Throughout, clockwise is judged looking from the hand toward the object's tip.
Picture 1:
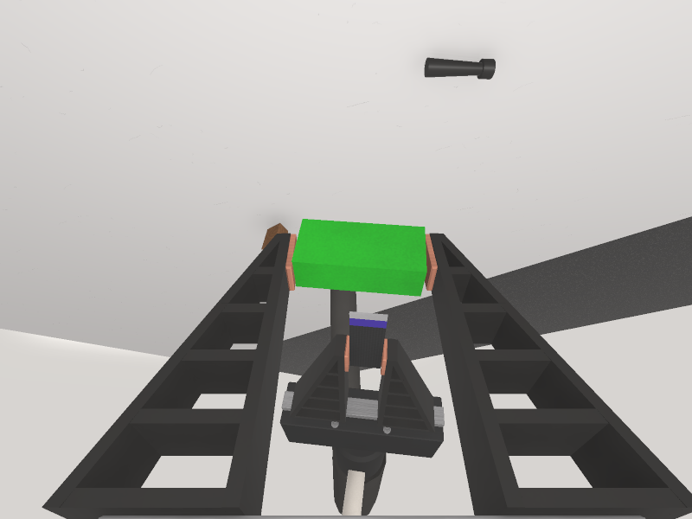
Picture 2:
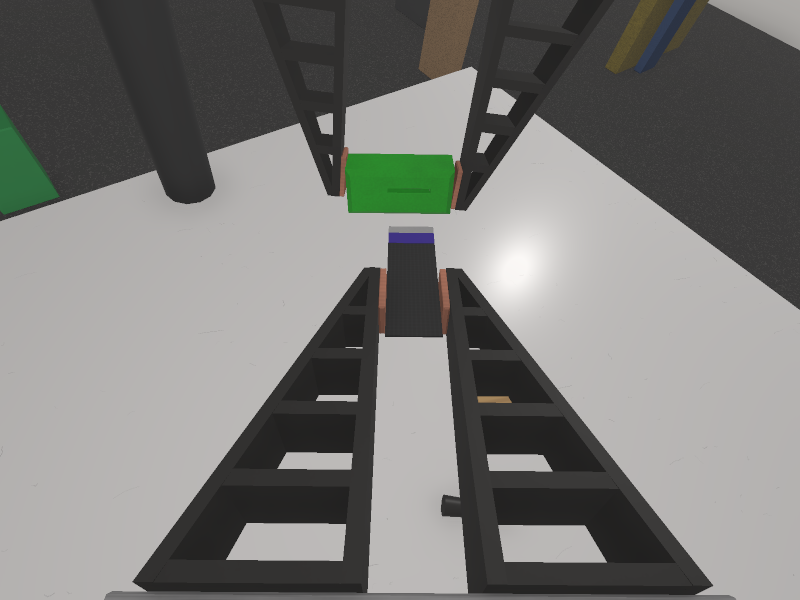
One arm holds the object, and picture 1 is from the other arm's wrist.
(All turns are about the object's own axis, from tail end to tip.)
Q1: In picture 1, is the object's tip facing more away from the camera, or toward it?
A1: Toward
